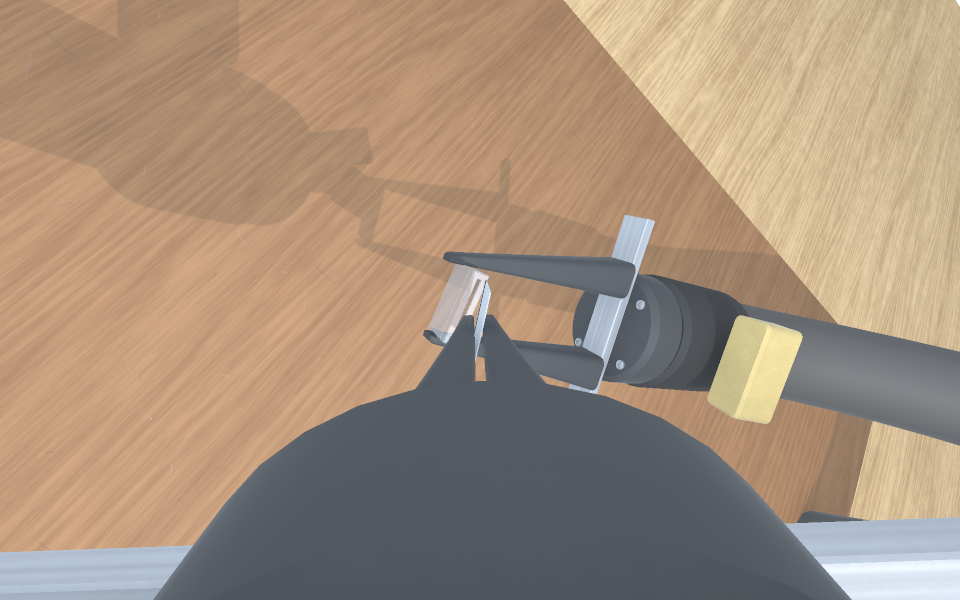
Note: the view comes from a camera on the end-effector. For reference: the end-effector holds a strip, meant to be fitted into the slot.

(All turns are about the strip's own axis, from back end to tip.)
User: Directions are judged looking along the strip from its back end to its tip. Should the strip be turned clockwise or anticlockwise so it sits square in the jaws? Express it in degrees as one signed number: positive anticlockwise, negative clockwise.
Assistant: 15
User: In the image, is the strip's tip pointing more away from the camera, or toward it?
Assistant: away
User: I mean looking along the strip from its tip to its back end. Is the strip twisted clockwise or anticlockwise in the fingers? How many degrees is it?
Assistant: anticlockwise, 15°
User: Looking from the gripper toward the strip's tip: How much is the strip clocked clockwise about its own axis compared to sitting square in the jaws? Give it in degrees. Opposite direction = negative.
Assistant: 15
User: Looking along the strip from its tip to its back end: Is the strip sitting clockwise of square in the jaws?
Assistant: no
